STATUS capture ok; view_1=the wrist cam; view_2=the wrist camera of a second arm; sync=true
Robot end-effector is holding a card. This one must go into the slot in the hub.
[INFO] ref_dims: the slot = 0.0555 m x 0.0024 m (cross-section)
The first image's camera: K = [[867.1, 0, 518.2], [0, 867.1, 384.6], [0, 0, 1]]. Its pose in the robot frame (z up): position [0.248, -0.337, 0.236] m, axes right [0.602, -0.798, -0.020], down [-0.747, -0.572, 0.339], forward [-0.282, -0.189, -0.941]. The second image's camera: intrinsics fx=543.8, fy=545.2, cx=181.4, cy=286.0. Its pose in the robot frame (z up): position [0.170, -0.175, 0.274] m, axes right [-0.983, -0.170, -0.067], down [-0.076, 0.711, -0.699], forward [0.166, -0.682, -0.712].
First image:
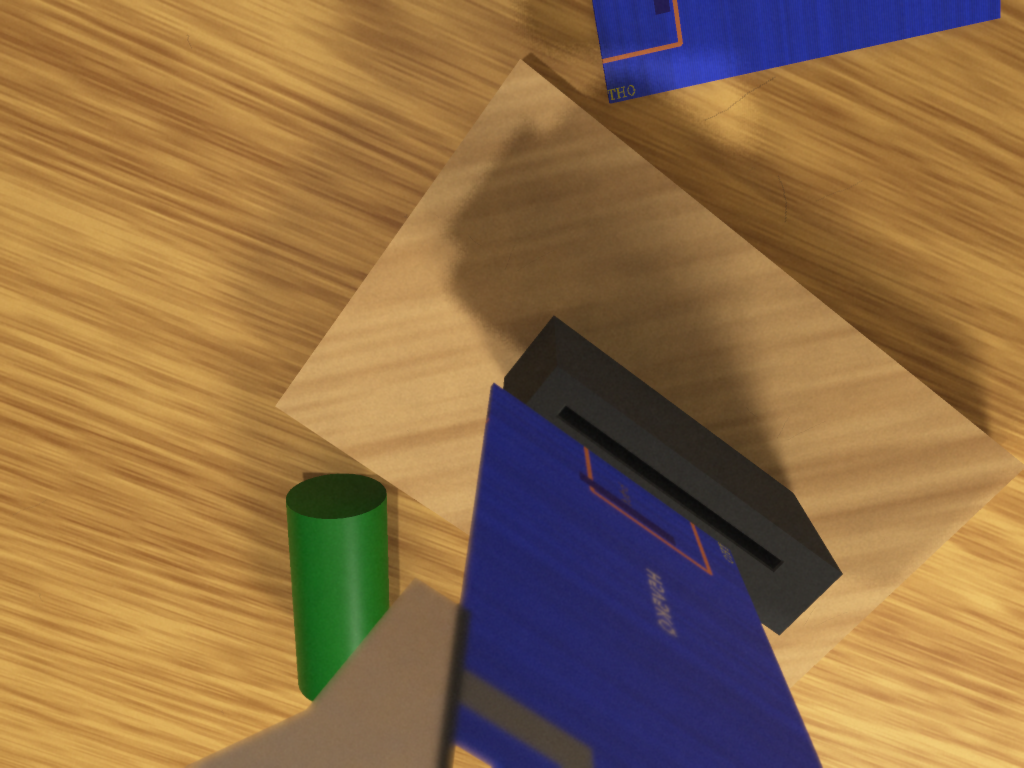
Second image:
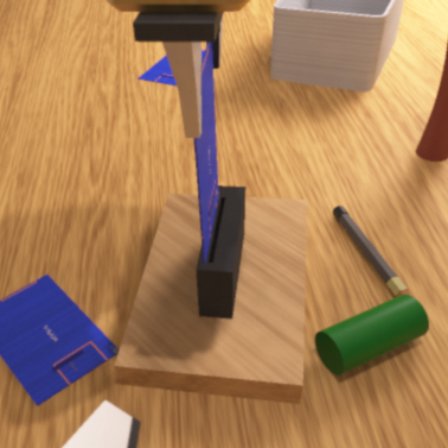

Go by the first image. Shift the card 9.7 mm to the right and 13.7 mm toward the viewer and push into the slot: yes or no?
No. That move goes the wrong way. Move the card 9.7 mm to the right and 13.7 mm away from the viewer. Then slide it straight in.
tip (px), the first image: (614, 470)
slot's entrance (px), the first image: (673, 490)
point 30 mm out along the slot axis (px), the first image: (700, 573)
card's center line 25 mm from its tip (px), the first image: (628, 539)
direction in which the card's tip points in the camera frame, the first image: [0.02, -0.32, 0.95]
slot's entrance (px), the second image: (217, 227)
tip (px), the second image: (211, 228)
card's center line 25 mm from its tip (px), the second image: (209, 188)
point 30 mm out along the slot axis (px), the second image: (215, 182)
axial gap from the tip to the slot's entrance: 13.0 mm
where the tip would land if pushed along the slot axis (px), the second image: (212, 247)
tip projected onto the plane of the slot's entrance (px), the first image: (608, 441)
